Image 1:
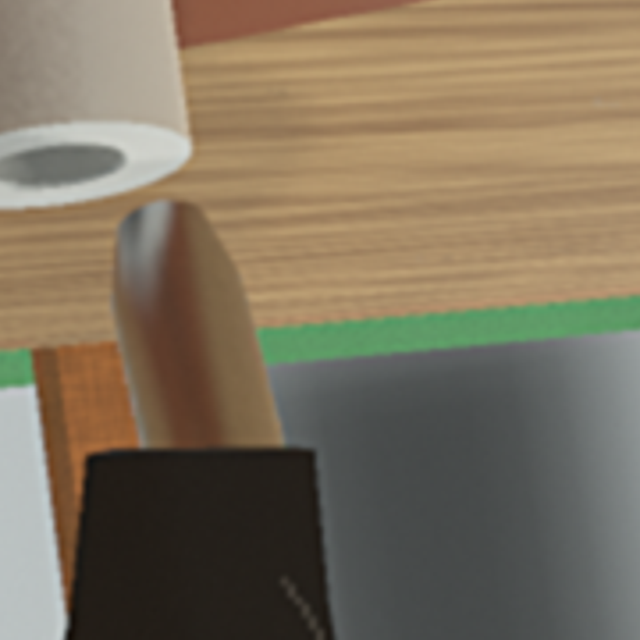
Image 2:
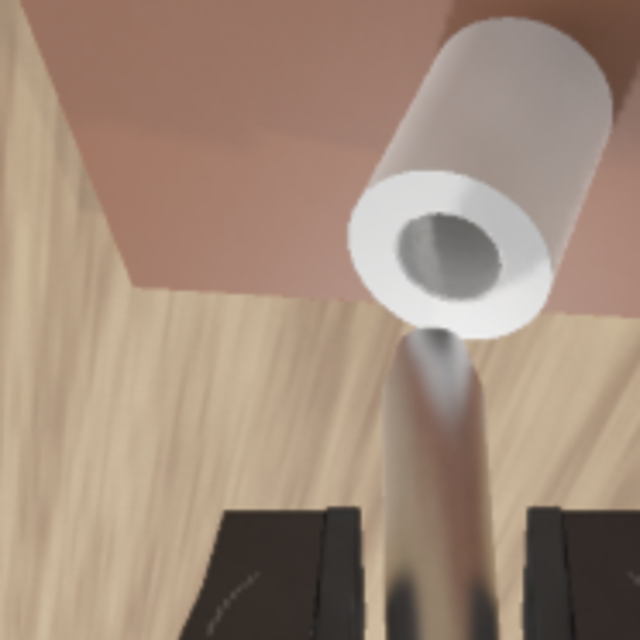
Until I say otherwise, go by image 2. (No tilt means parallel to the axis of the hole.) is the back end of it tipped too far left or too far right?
right

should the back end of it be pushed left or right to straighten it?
left

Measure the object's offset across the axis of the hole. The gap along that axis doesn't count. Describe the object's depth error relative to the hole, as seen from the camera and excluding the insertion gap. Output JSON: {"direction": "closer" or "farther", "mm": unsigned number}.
{"direction": "farther", "mm": 5.1}
